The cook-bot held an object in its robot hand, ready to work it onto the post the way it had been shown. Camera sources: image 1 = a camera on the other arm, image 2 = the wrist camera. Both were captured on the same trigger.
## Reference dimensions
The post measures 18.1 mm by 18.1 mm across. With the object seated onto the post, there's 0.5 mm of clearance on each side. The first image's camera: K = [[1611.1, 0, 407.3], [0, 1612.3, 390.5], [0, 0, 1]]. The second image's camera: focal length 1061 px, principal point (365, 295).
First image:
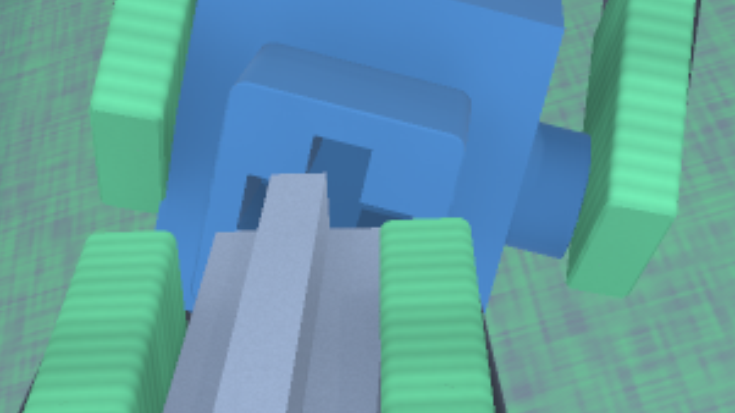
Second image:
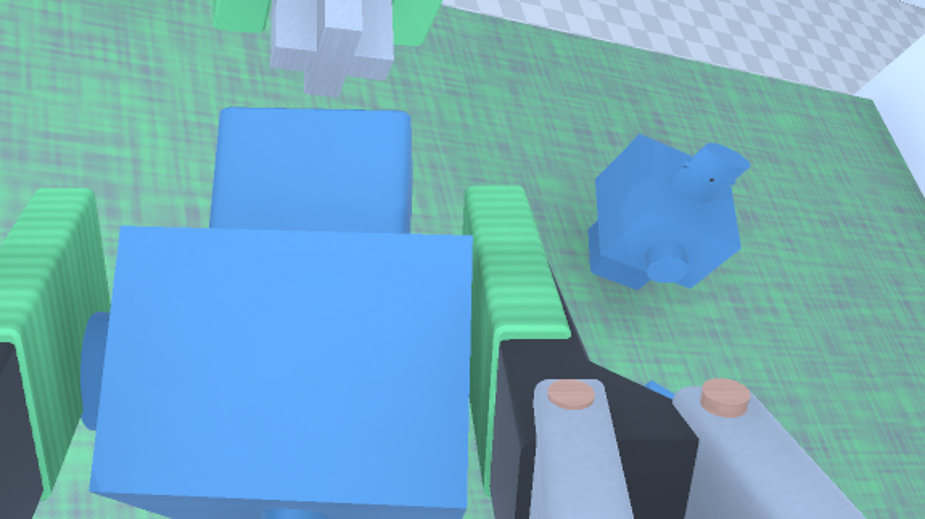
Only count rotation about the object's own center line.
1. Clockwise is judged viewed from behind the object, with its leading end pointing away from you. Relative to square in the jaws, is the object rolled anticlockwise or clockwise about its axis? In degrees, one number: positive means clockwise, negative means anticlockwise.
-3
